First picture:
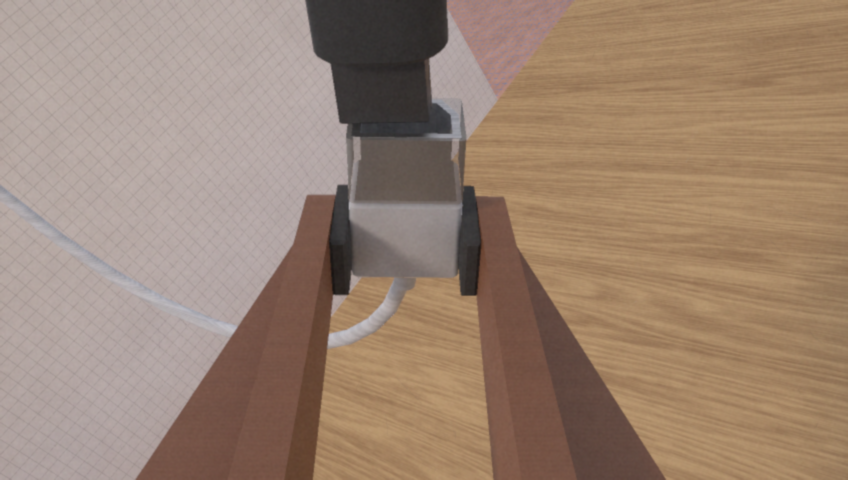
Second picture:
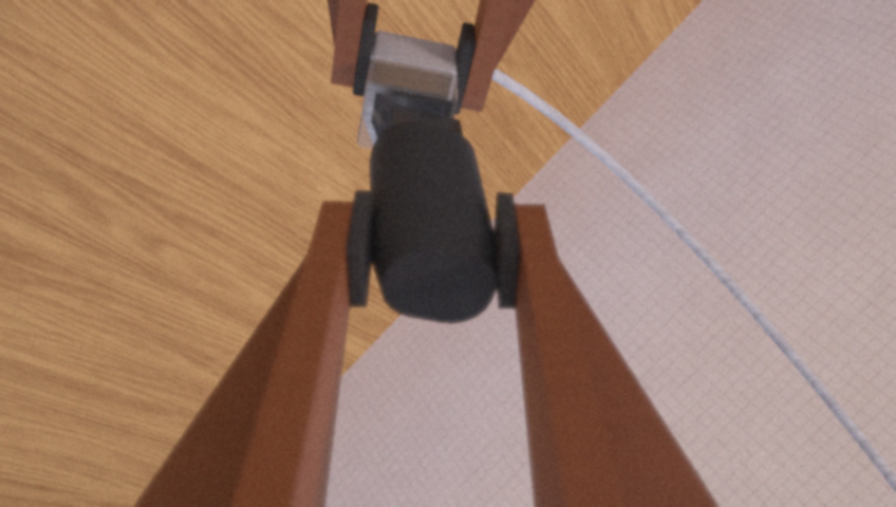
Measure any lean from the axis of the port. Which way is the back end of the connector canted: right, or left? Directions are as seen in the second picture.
It's canted right.
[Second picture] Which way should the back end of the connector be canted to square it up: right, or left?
It should be canted left.
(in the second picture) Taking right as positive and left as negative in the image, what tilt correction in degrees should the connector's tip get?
5°
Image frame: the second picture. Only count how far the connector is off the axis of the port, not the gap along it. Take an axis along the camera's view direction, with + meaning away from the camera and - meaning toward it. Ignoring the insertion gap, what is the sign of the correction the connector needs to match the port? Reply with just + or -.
-
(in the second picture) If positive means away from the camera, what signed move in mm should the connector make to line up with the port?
-1.5 mm
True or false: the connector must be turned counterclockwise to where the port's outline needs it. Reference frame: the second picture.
True
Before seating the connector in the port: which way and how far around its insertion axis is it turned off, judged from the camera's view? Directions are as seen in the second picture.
clockwise 6°
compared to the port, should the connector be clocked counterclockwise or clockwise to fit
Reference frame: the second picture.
counterclockwise
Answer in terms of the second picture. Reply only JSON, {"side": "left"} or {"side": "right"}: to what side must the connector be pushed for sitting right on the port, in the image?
{"side": "left"}
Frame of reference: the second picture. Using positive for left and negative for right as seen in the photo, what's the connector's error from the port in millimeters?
-2.3 mm
